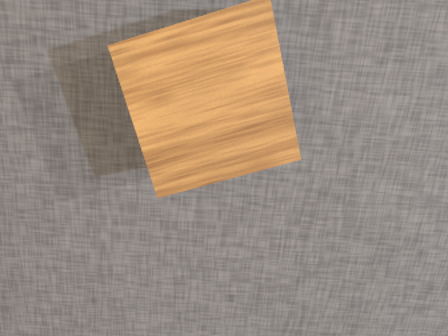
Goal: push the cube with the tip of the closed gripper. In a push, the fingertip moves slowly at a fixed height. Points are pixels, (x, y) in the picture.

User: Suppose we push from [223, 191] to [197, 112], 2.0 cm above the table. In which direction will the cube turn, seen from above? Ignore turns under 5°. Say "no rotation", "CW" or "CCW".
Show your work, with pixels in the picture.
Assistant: In the picture, it goes mostly up.
The center of mass is at [207, 96].
The push's line passes left of the center of mass.
Pushing up, left of the center of mass, turns it clockwise.
Answer: CW
